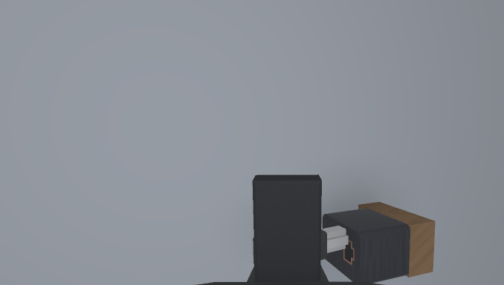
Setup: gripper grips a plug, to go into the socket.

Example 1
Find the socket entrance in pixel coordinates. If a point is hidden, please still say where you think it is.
(347, 250)

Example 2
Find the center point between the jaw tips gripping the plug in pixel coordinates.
(287, 246)

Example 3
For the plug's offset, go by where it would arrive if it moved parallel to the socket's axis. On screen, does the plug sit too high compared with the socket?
Yes

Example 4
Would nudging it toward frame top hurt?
Yes

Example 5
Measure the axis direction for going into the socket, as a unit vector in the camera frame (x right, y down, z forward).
[0.94, -0.08, 0.34]

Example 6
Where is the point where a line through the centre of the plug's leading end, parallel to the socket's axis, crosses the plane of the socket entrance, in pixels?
(345, 236)

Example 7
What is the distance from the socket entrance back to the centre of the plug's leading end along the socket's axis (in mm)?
2

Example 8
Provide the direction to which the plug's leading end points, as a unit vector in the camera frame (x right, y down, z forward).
[0.89, -0.09, 0.46]

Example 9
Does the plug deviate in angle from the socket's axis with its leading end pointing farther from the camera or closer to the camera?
farther

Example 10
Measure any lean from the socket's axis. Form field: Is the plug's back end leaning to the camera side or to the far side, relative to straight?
The back end leans 7° to the camera side.
